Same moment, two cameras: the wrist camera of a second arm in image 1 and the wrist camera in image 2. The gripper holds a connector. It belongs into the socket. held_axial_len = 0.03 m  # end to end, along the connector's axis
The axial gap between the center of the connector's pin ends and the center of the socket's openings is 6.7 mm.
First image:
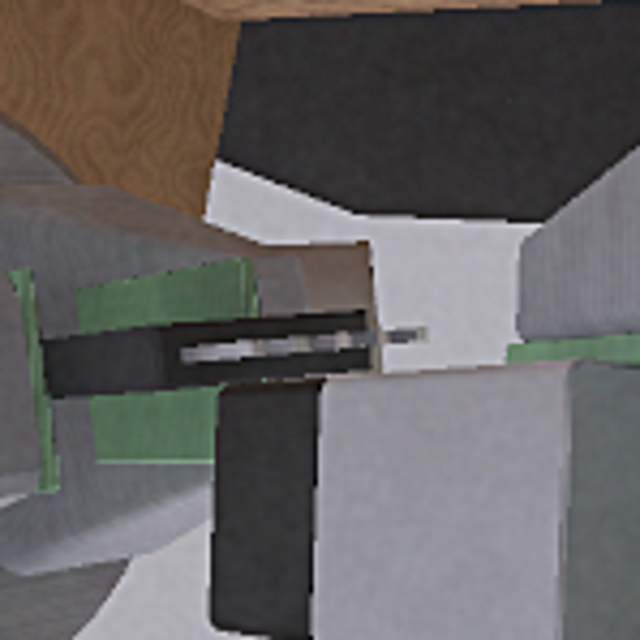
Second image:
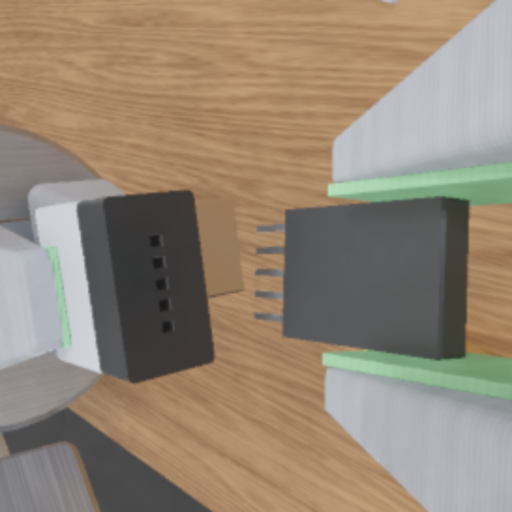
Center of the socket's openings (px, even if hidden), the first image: [408, 515]
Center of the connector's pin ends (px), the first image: [343, 340]
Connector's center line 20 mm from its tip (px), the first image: [163, 359]
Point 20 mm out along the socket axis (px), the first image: [209, 507]
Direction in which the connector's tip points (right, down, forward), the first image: [0.67, 0.02, -0.74]
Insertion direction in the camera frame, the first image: [0.67, 0.02, -0.74]
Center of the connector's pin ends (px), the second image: [258, 272]
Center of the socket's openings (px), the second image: [162, 284]
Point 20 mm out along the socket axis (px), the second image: [256, 290]
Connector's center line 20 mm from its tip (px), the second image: [373, 276]
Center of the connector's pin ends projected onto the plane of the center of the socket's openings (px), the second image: [228, 271]
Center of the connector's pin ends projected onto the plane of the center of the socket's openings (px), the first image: [418, 333]

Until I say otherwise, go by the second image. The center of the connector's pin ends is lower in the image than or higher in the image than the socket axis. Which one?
Higher

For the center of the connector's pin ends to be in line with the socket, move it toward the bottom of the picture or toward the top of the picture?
Down

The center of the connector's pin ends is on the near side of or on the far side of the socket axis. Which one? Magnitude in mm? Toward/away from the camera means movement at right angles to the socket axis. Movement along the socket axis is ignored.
8.8 mm to the far side

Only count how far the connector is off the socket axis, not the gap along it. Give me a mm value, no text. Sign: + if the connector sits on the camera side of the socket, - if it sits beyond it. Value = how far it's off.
-8.8

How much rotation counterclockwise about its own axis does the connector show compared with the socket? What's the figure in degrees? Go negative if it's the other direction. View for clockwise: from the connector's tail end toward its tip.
-10

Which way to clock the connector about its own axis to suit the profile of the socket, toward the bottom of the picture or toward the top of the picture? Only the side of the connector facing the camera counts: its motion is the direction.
Down

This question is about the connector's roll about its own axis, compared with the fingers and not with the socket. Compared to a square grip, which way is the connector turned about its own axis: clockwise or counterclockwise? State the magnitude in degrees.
0 degrees
